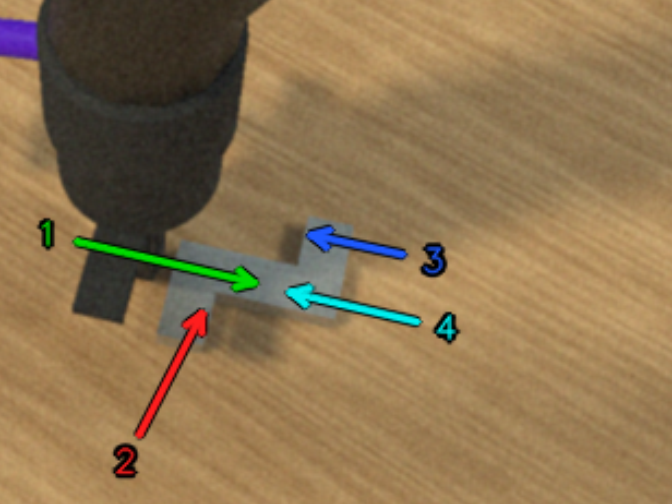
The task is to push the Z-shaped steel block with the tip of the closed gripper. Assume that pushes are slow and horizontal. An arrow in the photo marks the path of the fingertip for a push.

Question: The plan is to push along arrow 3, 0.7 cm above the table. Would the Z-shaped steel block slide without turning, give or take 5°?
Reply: No.
